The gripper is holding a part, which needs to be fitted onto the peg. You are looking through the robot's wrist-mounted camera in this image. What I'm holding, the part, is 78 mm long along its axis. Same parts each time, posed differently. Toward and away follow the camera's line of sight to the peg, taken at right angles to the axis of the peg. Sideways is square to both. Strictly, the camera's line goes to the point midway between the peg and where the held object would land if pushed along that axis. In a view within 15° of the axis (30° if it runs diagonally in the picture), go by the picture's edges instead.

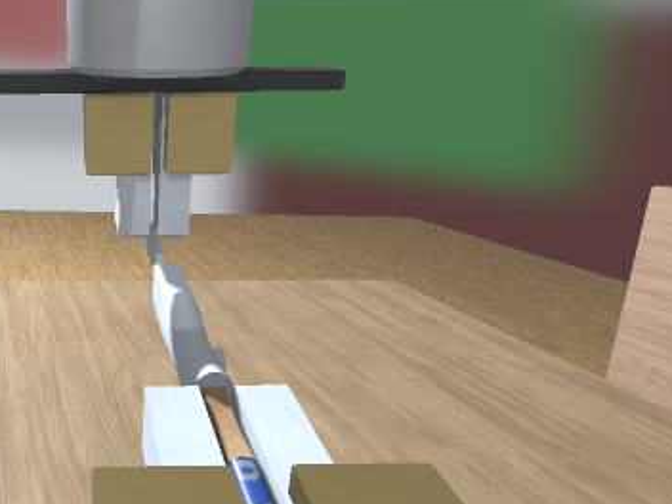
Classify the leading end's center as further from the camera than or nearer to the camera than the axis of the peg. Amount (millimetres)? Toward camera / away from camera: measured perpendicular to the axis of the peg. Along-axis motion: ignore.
0.0 mm

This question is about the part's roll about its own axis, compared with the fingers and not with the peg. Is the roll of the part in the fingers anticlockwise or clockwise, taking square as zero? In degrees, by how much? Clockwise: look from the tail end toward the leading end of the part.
0 degrees
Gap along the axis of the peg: 11.5 mm

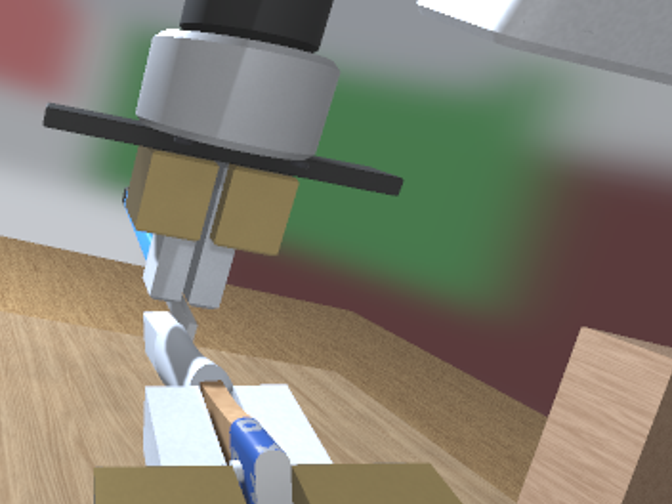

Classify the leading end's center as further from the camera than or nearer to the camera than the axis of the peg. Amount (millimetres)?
6.8 mm nearer

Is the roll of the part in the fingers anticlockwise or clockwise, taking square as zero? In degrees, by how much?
2 degrees anticlockwise
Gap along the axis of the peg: 3.1 mm

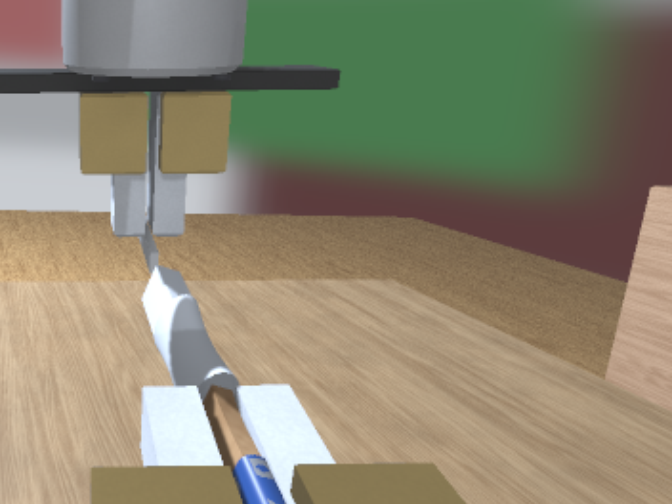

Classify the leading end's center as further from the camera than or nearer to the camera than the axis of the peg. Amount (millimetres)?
1.2 mm further

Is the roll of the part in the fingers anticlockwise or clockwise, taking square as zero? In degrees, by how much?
20 degrees clockwise
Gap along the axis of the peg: 11.7 mm

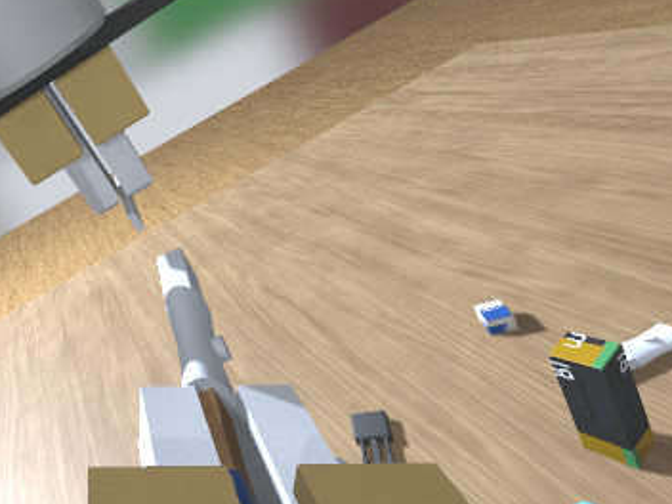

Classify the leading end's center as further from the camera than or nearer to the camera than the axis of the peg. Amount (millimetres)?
5.7 mm further

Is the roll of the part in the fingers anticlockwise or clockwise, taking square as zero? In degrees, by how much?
29 degrees anticlockwise
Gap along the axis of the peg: 23.8 mm

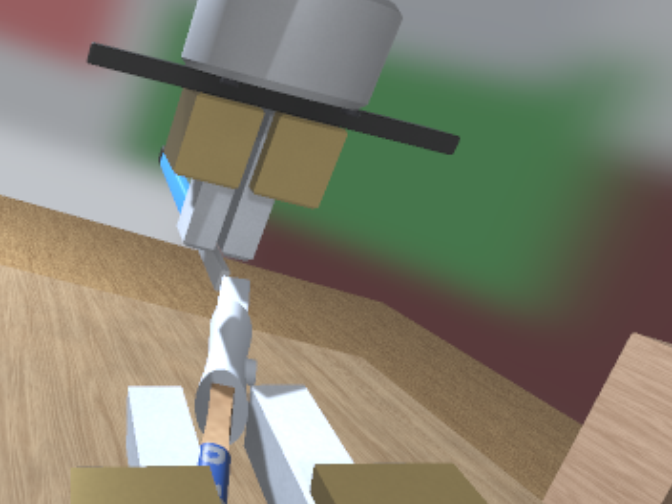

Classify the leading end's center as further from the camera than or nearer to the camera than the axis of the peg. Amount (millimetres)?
1.2 mm further

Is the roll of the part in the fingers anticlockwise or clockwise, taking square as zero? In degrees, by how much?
1 degree clockwise
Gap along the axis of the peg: 8.4 mm

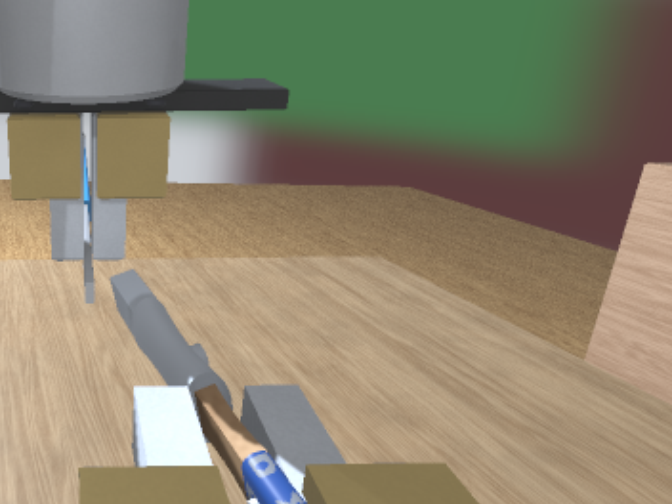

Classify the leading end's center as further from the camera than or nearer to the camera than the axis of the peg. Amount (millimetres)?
1.4 mm nearer

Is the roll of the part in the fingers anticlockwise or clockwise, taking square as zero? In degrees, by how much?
13 degrees anticlockwise
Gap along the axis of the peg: 2.8 mm

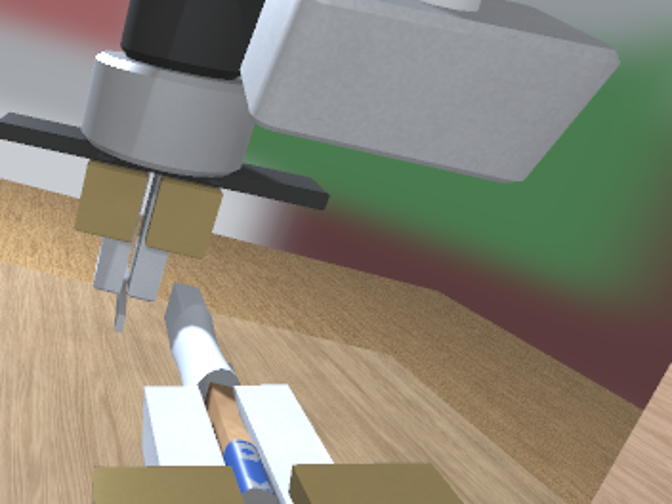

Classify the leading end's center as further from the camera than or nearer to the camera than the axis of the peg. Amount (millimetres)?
19.7 mm nearer

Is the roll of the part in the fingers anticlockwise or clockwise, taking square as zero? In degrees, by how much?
14 degrees clockwise
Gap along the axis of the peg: 18.1 mm

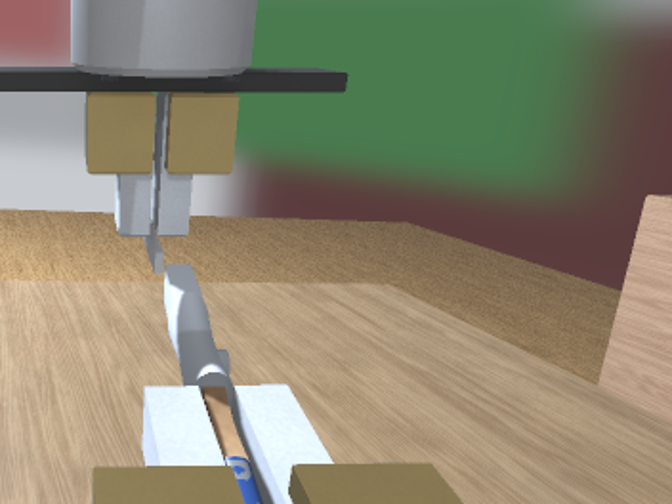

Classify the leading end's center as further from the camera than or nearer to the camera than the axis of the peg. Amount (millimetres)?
1.4 mm further

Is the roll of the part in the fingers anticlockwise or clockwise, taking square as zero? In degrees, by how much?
0 degrees
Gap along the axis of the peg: 11.9 mm
